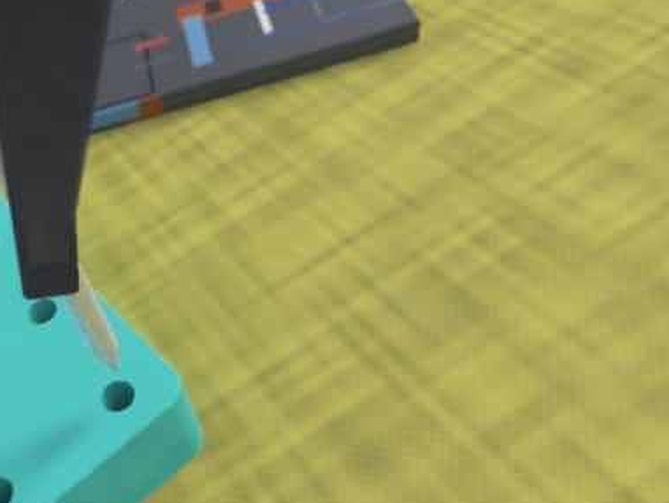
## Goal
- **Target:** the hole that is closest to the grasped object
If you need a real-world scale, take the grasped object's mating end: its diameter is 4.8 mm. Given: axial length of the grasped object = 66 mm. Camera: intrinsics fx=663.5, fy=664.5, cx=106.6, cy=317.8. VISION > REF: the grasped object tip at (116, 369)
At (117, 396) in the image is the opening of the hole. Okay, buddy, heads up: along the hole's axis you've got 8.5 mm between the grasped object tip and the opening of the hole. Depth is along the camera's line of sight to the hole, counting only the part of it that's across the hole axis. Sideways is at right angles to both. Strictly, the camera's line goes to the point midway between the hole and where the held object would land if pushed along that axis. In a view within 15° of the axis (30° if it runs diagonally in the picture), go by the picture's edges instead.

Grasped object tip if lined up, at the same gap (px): (104, 373)
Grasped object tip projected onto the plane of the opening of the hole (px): (129, 392)

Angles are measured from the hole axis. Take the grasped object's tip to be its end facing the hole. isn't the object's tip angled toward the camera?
yes

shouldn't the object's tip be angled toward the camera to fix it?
no
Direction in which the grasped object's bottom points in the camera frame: [0.30, 0.61, 0.73]
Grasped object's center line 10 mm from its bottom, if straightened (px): (99, 340)
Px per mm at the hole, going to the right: 5.3

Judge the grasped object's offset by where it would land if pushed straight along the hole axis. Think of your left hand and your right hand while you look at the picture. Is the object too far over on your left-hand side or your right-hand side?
It's too far over on the right-hand side.

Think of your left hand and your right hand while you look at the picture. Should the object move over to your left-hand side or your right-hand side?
It should move over to the left-hand side.
